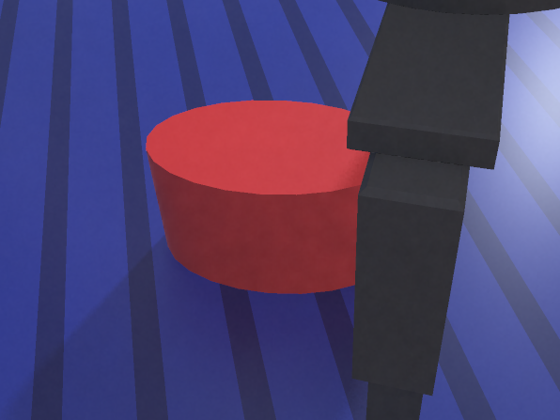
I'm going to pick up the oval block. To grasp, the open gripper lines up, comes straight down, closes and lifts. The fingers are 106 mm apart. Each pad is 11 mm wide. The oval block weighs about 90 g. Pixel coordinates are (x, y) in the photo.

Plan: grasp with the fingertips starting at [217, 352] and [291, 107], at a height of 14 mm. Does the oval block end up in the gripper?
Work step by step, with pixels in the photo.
Way in: clear.
The fingers overlap it by 27 mm from their tips.
Width at the pads: 41 mm
Once gripped, the pads press on it head-on.
Weight: about 90 g
Center of mass: [276, 195], 5 mm horizontally from the middle of where it's gripped
The pads can hold that.
Answer: Yes
